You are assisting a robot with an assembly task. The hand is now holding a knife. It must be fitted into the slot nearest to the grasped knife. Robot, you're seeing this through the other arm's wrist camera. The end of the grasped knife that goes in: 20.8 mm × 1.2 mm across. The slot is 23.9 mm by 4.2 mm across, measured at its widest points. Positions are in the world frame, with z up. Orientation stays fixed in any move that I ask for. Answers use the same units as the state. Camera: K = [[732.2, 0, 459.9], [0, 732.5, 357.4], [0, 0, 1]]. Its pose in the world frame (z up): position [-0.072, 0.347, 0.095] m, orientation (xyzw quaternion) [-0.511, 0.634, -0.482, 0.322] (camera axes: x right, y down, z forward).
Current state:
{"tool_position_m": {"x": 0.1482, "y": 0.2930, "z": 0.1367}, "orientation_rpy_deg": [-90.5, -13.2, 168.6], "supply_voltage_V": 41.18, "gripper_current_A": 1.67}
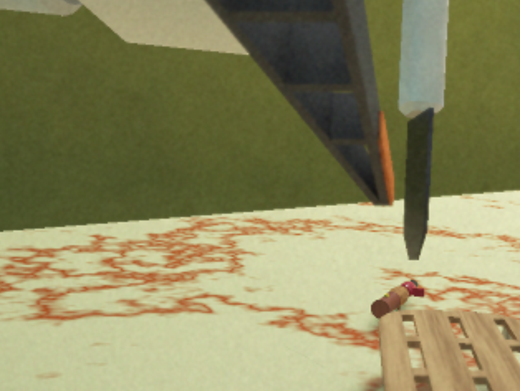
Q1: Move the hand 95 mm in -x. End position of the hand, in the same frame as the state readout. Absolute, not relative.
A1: {"x": 0.0532, "y": 0.2930, "z": 0.1367}
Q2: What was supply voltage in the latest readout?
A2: 41.18 V
